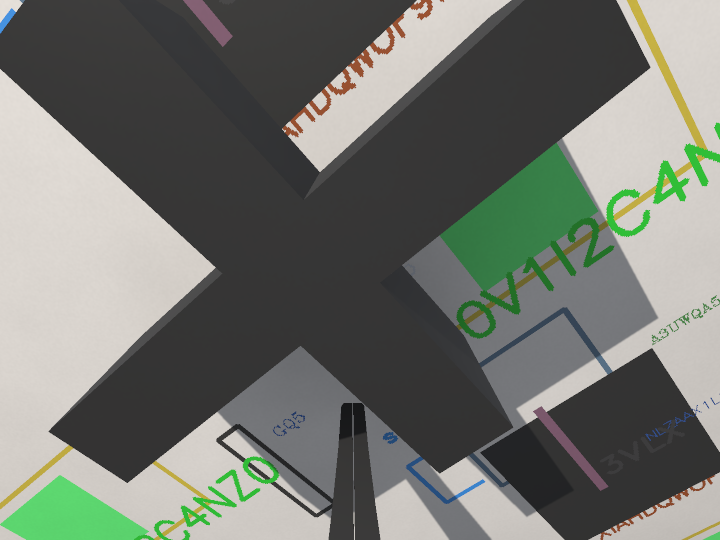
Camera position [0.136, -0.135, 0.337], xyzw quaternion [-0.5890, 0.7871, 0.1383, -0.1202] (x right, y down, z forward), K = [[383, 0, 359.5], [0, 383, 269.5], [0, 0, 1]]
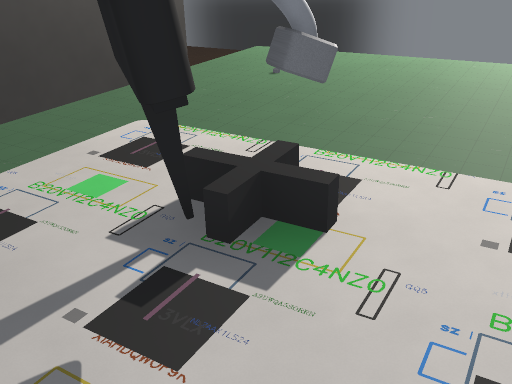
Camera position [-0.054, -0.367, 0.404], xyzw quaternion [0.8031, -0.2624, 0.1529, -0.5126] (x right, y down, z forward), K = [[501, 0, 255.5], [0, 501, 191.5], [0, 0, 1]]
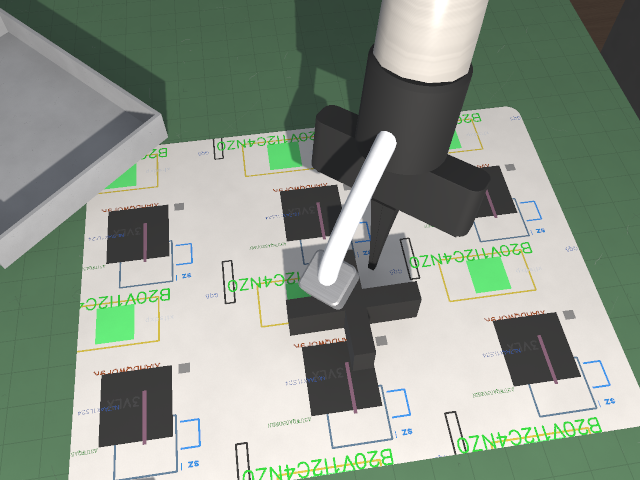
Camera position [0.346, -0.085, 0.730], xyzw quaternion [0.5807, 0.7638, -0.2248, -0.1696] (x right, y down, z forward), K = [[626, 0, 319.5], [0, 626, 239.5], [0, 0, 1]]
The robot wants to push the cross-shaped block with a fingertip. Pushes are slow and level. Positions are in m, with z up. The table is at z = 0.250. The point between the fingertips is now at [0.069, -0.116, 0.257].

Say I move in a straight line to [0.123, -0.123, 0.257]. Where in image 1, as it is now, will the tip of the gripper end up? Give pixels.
[312, 200]

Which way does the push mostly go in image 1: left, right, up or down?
up

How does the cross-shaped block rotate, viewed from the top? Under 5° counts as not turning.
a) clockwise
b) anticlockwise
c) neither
c

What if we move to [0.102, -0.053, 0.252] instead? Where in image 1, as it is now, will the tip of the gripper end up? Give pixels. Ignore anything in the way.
[81, 355]

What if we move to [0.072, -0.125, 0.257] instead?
[385, 391]
